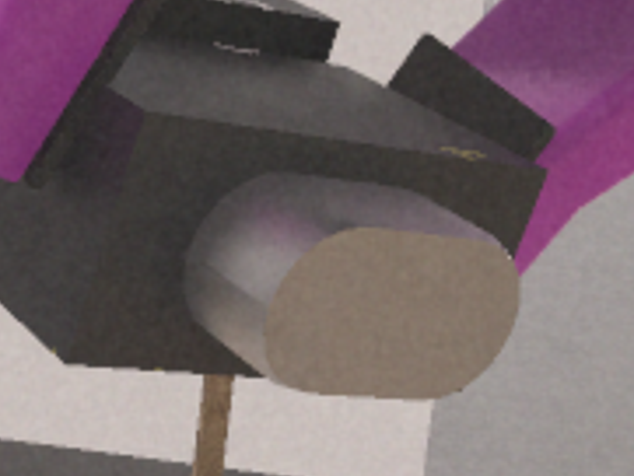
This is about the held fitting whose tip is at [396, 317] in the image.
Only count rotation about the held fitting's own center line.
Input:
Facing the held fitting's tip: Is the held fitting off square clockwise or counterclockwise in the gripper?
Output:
Counterclockwise
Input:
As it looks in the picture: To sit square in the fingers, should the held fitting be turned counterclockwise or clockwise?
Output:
Clockwise
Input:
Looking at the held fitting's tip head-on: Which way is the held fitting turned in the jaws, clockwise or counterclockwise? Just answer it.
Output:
Counterclockwise
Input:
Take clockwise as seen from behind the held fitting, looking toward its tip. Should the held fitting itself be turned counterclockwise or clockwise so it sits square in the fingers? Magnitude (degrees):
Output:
Counterclockwise, 13°
